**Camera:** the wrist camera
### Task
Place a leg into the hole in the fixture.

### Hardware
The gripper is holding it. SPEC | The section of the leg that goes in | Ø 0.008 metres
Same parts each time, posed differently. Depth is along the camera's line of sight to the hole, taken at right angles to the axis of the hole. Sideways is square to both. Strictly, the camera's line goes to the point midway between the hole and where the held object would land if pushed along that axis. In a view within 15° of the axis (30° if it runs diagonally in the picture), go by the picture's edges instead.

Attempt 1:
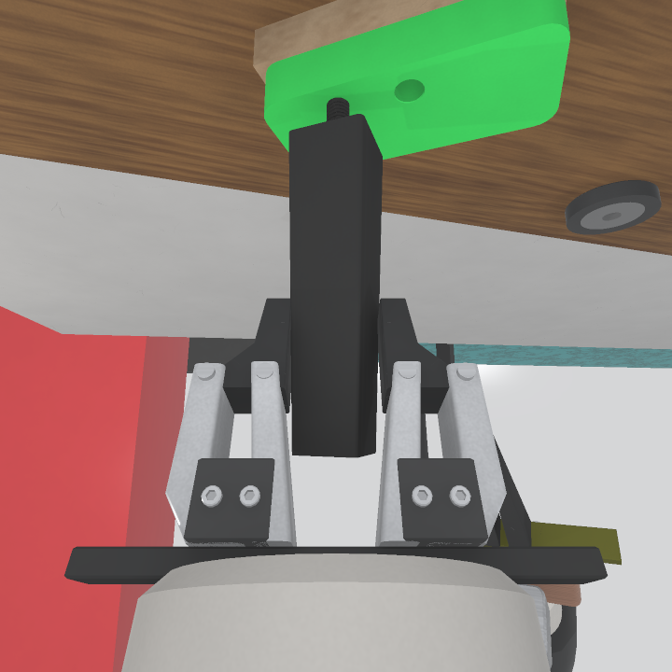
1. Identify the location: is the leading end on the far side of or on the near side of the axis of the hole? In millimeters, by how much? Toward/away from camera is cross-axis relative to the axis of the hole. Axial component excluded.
3.3 mm to the far side
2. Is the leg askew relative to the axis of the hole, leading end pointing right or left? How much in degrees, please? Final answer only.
1 degree right
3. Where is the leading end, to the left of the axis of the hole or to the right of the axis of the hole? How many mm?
23.6 mm left
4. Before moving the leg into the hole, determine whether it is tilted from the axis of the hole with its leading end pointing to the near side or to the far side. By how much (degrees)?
2 degrees to the near side

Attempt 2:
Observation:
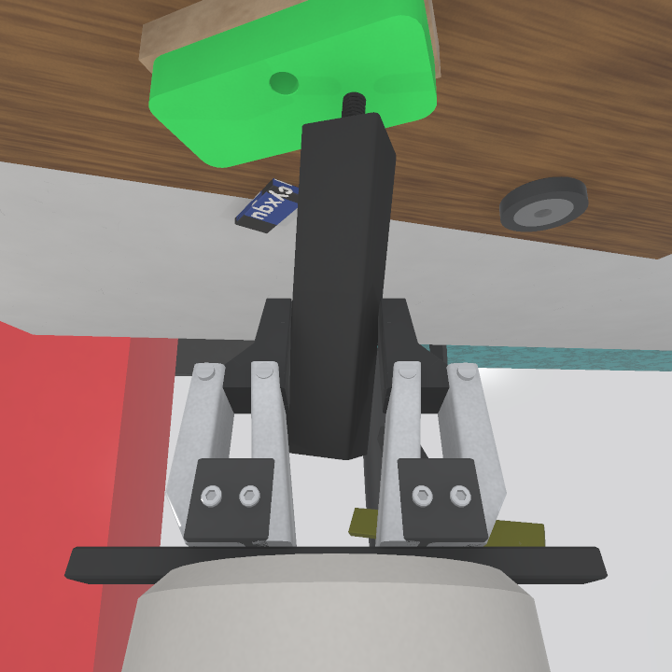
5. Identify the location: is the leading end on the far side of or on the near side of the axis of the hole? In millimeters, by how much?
0.5 mm to the far side
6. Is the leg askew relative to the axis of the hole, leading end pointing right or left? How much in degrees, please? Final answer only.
4 degrees right
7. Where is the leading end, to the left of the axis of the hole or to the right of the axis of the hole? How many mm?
23.3 mm right
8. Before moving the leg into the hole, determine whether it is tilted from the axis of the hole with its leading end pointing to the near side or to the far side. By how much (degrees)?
5 degrees to the near side

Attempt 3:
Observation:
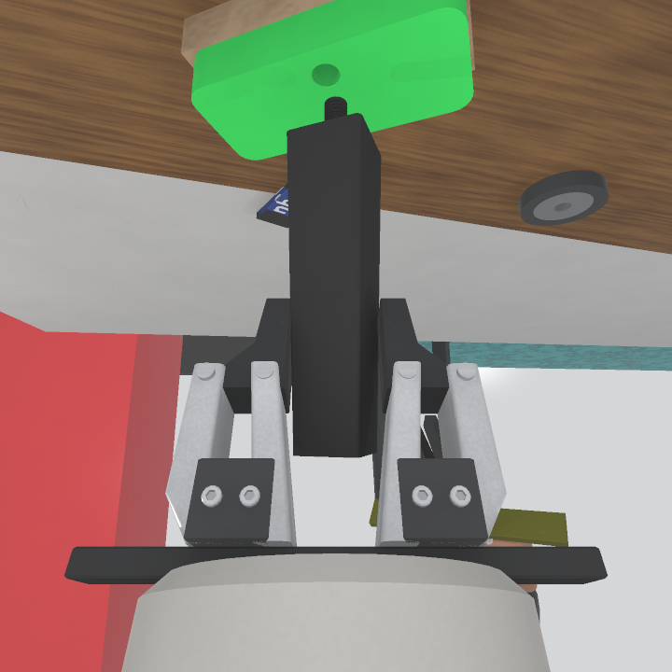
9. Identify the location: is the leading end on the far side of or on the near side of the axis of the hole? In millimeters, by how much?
1.7 mm to the far side
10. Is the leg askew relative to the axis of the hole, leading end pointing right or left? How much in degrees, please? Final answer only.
0 degrees
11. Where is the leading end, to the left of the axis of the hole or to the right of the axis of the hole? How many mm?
3.4 mm right
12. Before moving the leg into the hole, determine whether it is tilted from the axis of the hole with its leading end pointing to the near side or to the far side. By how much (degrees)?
3 degrees to the near side

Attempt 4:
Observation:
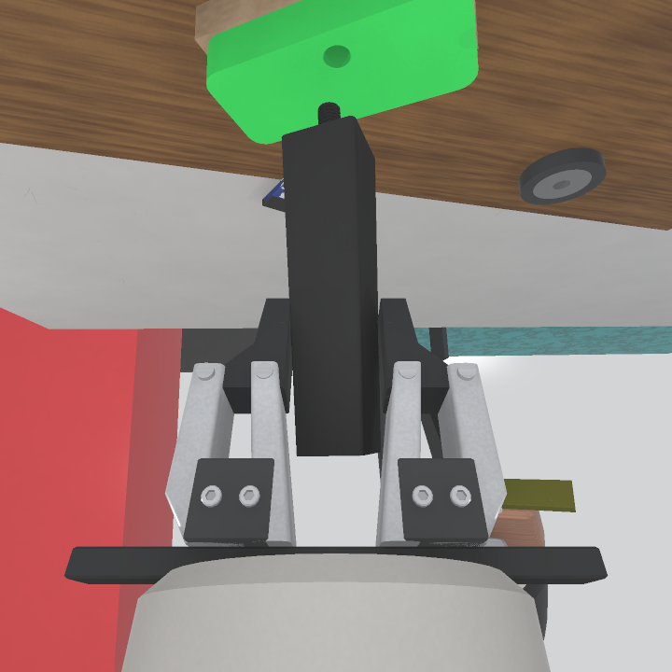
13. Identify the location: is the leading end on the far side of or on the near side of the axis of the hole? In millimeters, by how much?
0.6 mm to the far side
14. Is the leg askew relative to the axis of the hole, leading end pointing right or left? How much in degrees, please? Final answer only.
0 degrees
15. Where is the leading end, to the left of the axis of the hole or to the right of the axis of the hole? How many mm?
3.5 mm left
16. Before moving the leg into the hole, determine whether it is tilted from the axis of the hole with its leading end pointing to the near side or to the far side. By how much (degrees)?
0 degrees

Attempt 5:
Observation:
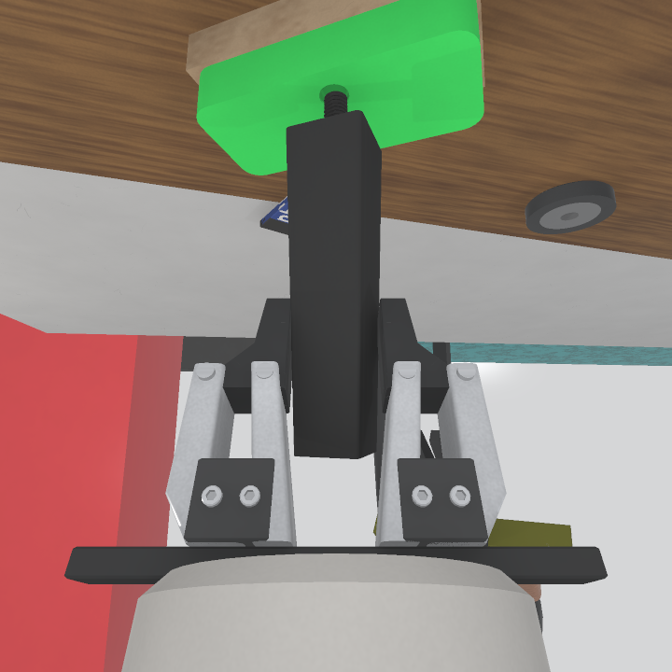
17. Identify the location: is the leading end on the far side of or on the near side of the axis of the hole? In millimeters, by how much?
0.2 mm to the near side
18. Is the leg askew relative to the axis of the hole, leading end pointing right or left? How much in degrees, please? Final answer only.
0 degrees
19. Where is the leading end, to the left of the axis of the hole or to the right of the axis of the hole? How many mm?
0.5 mm right
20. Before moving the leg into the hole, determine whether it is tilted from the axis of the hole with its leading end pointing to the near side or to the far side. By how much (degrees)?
4 degrees to the near side

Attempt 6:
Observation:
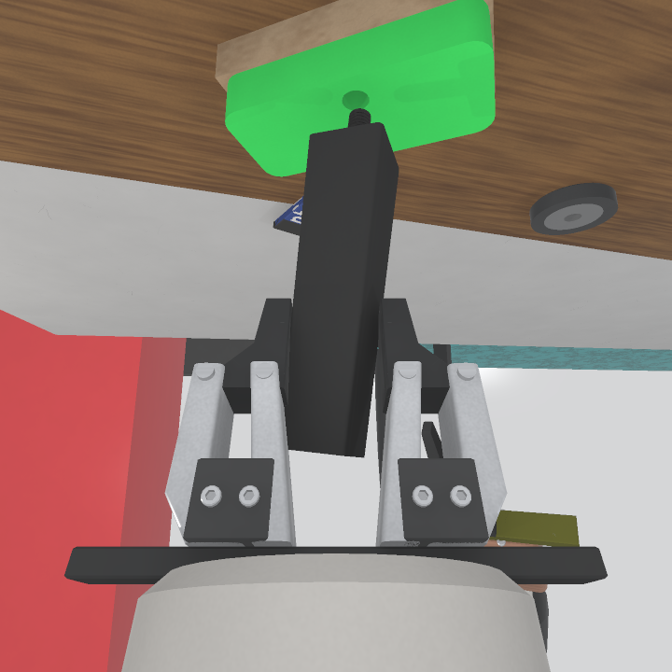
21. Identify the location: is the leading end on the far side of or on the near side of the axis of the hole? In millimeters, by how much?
1.0 mm to the near side
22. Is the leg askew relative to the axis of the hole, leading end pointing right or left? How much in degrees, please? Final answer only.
6 degrees right
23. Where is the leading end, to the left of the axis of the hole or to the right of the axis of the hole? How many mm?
1.5 mm right
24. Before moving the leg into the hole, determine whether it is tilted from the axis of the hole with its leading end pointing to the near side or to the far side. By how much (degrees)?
2 degrees to the far side

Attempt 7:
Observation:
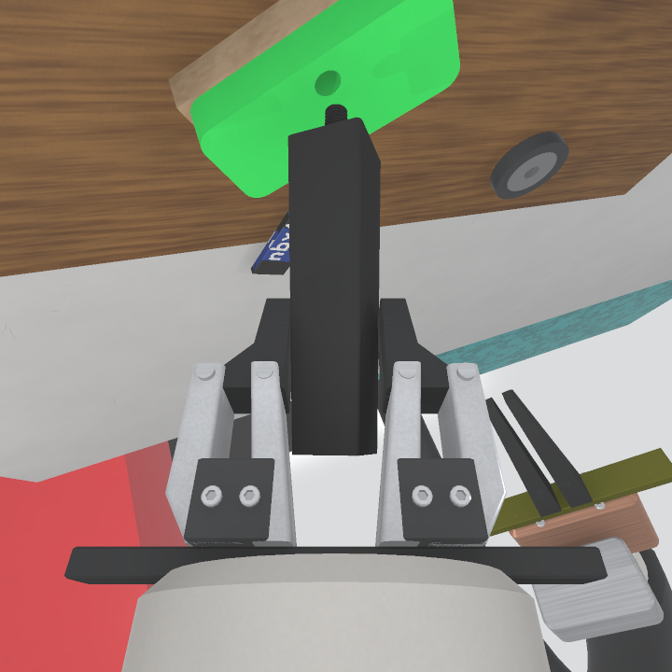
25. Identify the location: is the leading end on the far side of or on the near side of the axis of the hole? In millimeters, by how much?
2.3 mm to the far side
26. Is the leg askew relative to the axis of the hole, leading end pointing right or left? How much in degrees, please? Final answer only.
21 degrees right
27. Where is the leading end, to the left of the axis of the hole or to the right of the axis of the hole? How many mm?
1.6 mm left
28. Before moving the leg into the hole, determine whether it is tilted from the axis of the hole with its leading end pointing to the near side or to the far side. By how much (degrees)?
1 degree to the near side

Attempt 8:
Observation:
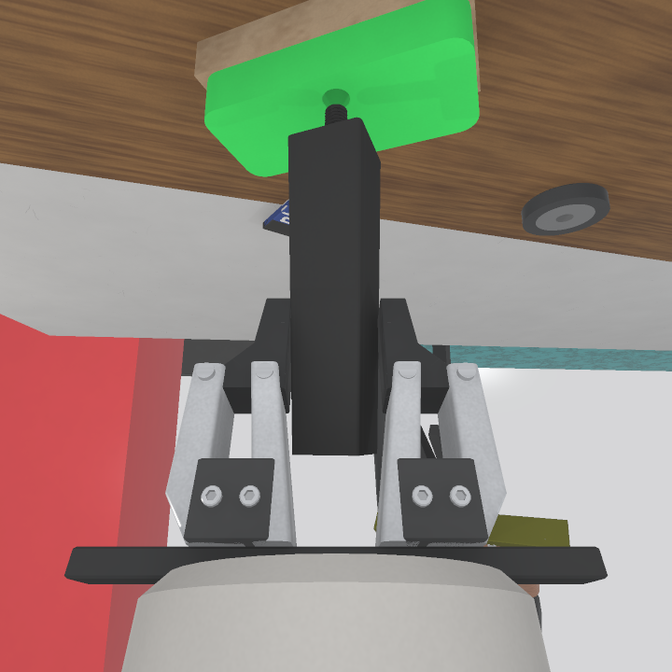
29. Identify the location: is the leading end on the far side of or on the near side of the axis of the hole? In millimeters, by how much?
0.0 mm
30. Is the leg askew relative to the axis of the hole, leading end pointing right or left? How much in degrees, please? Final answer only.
0 degrees
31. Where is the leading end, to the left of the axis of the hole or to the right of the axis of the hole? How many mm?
0.0 mm
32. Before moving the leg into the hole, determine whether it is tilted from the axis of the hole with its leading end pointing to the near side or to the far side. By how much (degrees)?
0 degrees
